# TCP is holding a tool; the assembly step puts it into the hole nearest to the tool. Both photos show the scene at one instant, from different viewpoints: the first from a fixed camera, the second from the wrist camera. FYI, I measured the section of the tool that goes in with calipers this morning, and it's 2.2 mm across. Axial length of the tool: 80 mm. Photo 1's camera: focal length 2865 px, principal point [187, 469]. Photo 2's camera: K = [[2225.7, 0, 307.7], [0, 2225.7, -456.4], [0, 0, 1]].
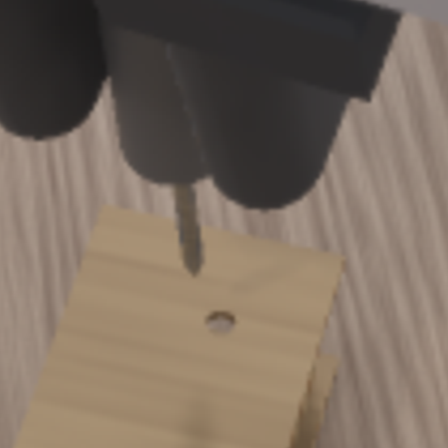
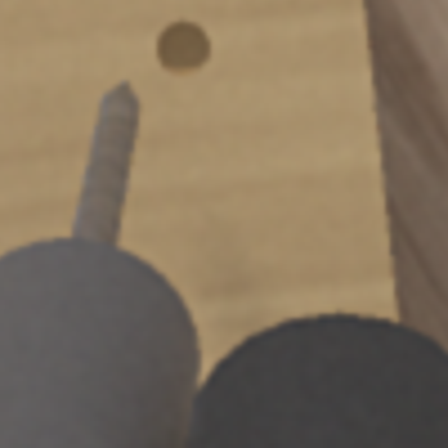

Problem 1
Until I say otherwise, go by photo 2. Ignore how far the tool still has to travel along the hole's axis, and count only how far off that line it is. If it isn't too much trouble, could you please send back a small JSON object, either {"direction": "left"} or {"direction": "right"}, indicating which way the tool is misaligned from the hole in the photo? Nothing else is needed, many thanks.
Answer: {"direction": "left"}
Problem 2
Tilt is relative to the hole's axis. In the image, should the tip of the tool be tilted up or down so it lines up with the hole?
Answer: down
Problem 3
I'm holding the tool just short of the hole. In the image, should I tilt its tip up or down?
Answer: Down
